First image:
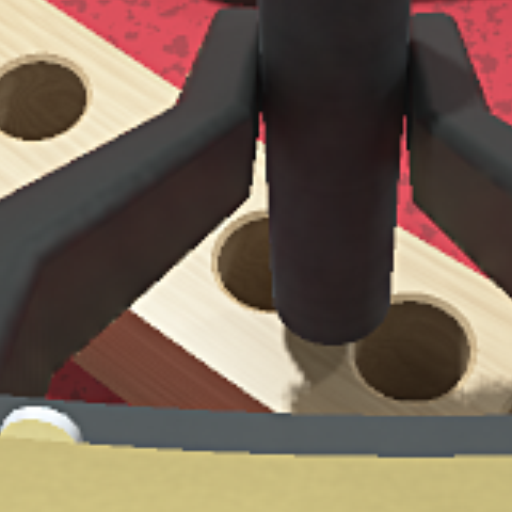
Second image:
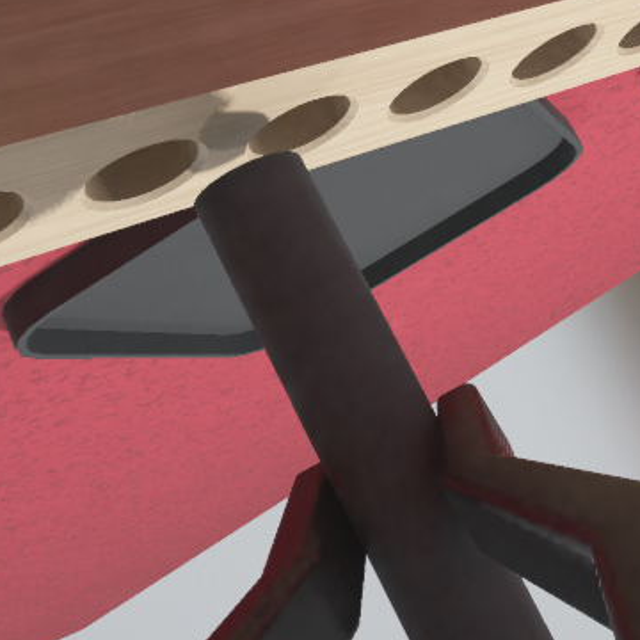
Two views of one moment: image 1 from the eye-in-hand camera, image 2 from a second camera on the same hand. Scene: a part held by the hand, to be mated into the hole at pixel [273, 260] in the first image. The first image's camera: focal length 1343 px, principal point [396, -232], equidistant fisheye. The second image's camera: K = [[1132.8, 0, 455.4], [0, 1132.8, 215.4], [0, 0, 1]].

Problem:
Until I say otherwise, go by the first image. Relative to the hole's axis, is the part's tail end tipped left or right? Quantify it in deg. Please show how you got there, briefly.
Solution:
Leading end at [331, 295]
50 mm back along its center line: [333, 60]
If it were straight, that would be at [335, 74]
The difference has a component of 1.5 px left
At about 9.02 px/mm, that's 1.5 / 9.02 = 0.2 mm
Its tail end leans asin(0.2 / 50) = 0° that way
Answer: 0°
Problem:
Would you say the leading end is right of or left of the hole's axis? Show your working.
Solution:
Leading end at [331, 295], hole at [273, 260]
Gap along the axis ≈ 6.5 mm
Pushed straight in, it lands at [331, 317]
Its miss has a component of 56.8 px right
Scale that way ≈ 6.92 px/mm
Offset = 56.8 / 6.92 = 8.2 mm
Answer: Right
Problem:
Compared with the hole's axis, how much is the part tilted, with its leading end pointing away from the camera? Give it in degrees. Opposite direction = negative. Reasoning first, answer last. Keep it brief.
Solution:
Leading end at [331, 295]
50 mm back along its center line: [333, 60]
If it were straight, that would be at [335, 74]
The difference has a component of 14.3 px away from the camera
At about 6.96 px/mm, that's 14.3 / 6.96 = 2.1 mm
Its tail end leans asin(2.1 / 50) = 2° that way, so its leading end points toward the camera
Answer: -2
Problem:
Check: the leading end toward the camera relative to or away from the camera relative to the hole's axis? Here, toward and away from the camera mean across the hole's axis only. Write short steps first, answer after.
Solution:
The first image: leading end at [331, 295], hole at [273, 260]
The second image: leading end at [248, 182], hole at [302, 130]
Let g be the gap along the axis, d the offset away from the first image's camera, and s the offset to the right in the first image
s ≈ 8.2 mm
In the first image it looks -5.4 mm out along the axis: 0.51 g + 0.86 d - 0.03 s = -5.4
In the second image it looks 3.1 mm out along the axis: 0.93 g + 0.36 d + 0.08 s = 3.1
Solving: g = 6.4 mm, d = -9.8 mm
Answer: Toward
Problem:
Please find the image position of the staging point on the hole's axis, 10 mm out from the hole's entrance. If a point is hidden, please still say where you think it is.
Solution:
[271, 224]
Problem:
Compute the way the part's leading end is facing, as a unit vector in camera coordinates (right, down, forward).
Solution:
[-0.04, 0.81, 0.58]
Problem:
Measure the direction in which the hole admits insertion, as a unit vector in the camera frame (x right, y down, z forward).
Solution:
[-0.05, 0.79, 0.62]
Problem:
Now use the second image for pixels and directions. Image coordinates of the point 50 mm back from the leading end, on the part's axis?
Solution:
[414, 507]
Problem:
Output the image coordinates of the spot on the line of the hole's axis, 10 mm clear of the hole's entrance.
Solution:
[331, 187]
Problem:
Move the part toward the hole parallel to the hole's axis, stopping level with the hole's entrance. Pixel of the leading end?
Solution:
[229, 143]
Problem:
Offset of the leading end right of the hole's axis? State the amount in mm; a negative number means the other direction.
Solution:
-10.3
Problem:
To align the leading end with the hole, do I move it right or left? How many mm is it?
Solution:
Right, 10.3 mm
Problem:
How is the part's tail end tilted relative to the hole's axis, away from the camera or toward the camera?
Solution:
Away
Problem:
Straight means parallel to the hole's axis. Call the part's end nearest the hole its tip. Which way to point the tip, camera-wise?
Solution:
Away from the camera.
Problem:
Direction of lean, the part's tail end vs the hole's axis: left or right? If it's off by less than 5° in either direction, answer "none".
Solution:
none
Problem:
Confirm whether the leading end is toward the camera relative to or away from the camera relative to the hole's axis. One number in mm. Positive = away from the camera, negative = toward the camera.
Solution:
-7.6
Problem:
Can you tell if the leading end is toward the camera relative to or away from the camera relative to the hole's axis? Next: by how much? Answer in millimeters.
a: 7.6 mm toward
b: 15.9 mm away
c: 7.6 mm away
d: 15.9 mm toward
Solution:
a
